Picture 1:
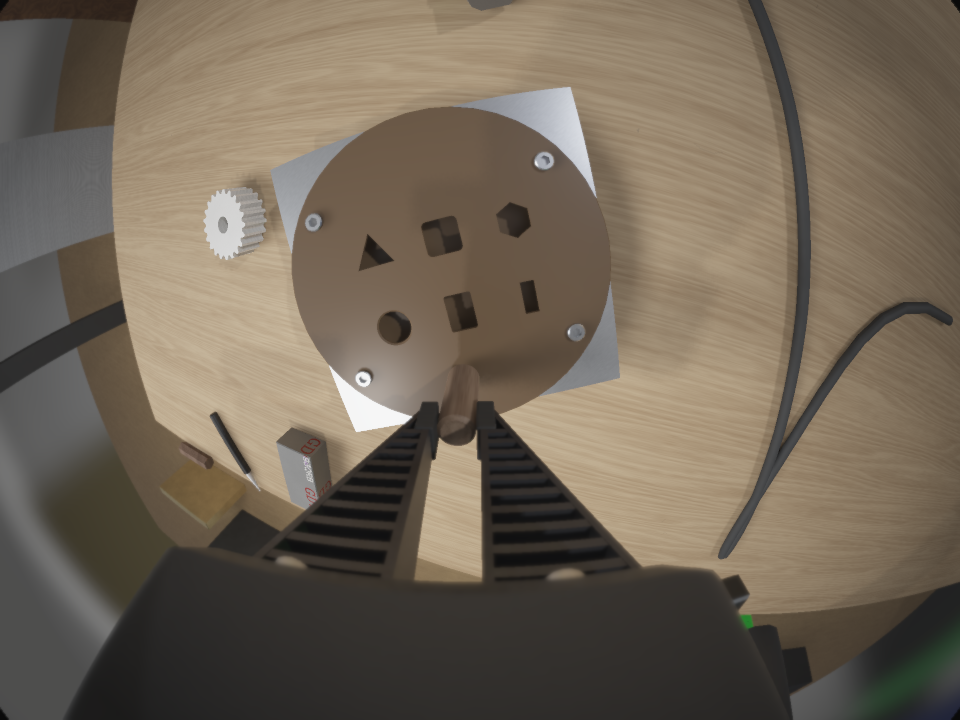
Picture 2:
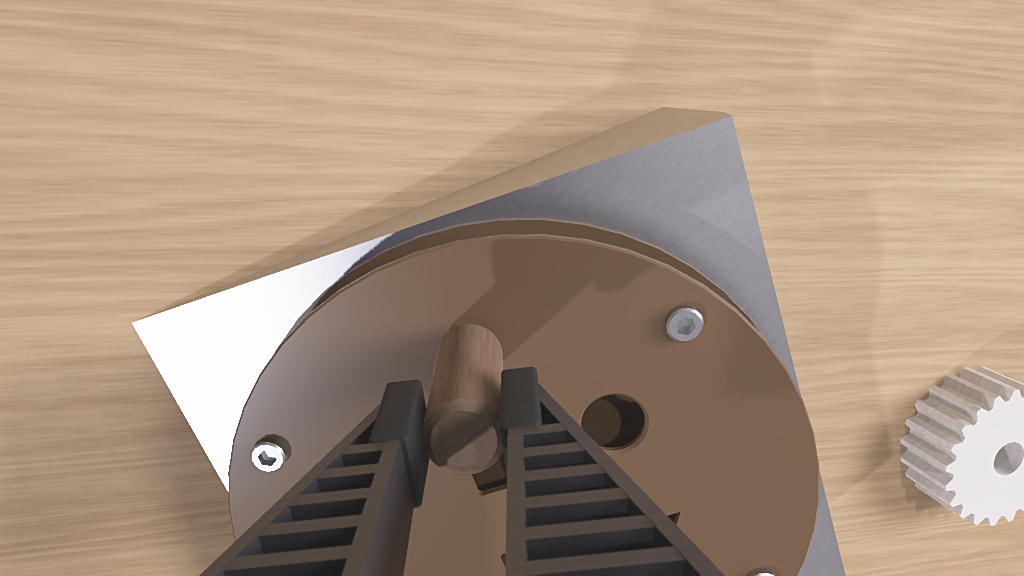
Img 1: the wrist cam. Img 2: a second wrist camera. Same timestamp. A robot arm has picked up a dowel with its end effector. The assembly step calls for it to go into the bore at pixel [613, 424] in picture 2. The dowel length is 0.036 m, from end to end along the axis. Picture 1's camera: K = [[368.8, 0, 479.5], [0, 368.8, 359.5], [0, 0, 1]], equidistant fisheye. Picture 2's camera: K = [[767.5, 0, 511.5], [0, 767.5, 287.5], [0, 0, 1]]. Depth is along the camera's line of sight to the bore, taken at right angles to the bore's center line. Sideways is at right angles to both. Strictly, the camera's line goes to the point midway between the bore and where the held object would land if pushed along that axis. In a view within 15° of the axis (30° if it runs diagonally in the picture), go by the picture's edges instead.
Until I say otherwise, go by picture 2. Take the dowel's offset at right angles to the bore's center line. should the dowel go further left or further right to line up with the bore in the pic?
further right
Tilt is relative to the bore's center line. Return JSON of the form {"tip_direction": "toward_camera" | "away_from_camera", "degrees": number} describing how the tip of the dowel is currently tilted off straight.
{"tip_direction": "away_from_camera", "degrees": 4.4}
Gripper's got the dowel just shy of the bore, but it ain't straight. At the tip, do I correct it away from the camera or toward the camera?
Toward
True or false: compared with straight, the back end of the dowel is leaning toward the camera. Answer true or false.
true
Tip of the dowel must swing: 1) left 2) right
2
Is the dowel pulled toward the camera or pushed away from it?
pulled
